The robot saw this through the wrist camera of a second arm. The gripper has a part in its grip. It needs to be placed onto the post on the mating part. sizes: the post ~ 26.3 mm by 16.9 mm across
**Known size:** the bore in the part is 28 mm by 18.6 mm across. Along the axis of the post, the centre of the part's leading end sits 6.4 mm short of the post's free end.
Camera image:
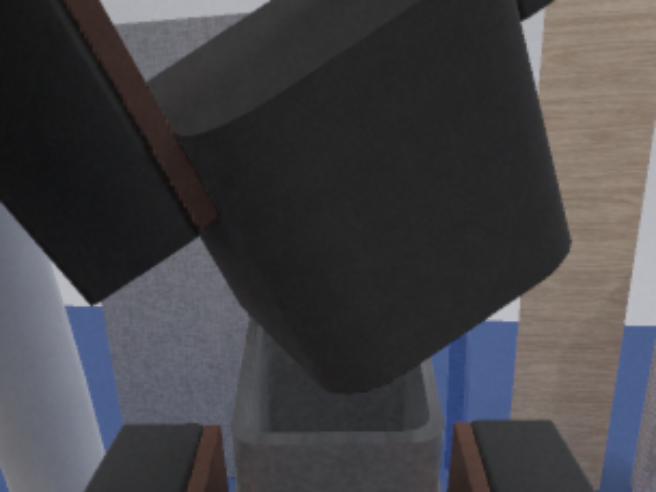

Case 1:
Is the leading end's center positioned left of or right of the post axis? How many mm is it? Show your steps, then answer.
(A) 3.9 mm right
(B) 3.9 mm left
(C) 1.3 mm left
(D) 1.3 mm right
Leading end at (381, 274), post at (336, 358)
Gap along the axis ≈ 6.4 mm
Pushed straight on, it lands at (379, 342)
Its miss has a component of 42.5 px right
Scale that way ≈ 10.96 px/mm
Offset = 42.5 / 10.96 = 3.9 mm
Final answer: A
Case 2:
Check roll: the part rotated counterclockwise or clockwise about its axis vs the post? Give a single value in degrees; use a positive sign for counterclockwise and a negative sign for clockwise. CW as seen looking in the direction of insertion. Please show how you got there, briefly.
Across its leading end, its midline runs from (277, 344) to (484, 205)
Matched to the post, that would run from (270, 323) to (503, 220)
So it's rolled about 24° counterclockwise
Final answer: 24
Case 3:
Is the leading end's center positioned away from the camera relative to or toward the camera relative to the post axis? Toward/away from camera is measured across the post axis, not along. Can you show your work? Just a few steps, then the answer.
Leading end at (381, 274), post at (336, 358)
Gap along the axis ≈ 6.4 mm
Pushed straight on, it lands at (379, 342)
Its miss has a component of 16.1 px away from the camera
Scale that way ≈ 5.35 px/mm
Offset = 16.1 / 5.35 = 3.0 mm
Final answer: Away
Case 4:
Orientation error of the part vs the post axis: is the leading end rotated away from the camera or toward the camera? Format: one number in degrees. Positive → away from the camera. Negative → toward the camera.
3
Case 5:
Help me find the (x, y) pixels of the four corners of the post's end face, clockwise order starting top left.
(253, 295), (417, 293), (448, 442), (227, 445)
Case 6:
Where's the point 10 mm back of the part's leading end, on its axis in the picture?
(332, 162)
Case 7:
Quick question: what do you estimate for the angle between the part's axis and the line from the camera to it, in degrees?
66°
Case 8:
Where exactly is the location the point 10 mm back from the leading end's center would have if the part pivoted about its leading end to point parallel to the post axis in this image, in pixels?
(385, 147)
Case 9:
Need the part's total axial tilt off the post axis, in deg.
24°
